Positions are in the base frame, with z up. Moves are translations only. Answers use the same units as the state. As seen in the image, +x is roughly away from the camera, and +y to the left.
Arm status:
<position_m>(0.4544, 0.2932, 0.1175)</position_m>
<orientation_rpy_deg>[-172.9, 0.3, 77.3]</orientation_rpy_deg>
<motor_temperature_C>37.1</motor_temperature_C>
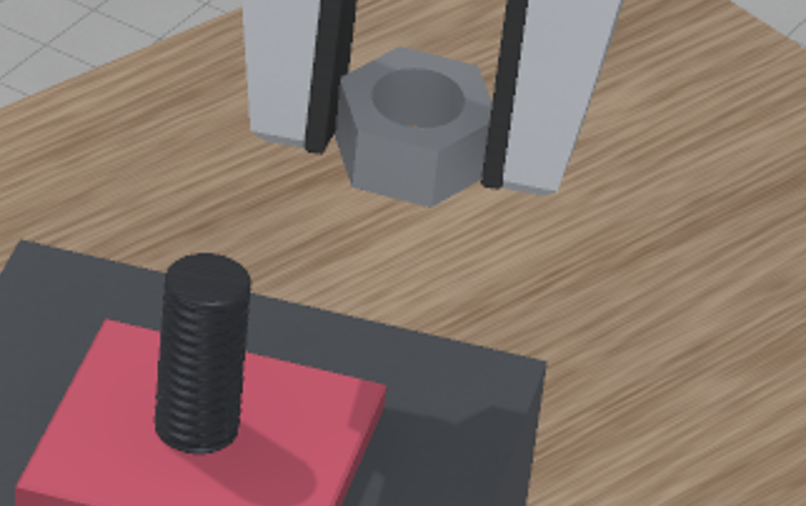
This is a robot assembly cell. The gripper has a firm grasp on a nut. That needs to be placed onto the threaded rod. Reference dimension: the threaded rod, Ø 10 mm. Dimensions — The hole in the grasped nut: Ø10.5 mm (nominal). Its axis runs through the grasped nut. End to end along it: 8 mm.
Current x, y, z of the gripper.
(0.4544, 0.2932, 0.1175)
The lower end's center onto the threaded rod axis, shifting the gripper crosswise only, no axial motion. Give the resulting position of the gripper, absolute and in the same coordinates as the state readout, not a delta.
(0.4380, 0.3152, 0.1175)
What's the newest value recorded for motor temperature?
37.1 C
